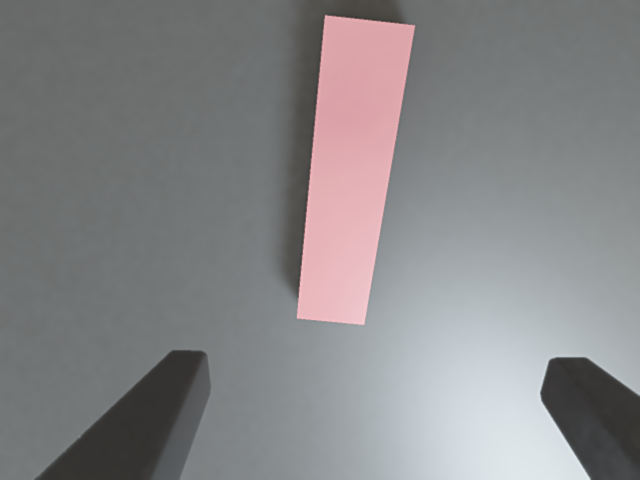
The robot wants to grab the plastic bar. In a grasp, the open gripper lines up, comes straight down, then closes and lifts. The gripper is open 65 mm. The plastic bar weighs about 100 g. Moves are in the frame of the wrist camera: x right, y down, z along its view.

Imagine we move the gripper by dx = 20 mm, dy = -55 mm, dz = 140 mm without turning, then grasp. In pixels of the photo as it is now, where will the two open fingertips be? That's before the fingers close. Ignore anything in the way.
(316, 185) and (439, 186)

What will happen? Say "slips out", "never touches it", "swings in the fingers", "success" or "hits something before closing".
hits something before closing

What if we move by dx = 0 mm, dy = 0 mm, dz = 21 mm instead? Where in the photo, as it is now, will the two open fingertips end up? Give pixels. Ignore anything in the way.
(232, 343) and (497, 348)

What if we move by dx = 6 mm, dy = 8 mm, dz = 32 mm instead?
(263, 361) and (502, 365)
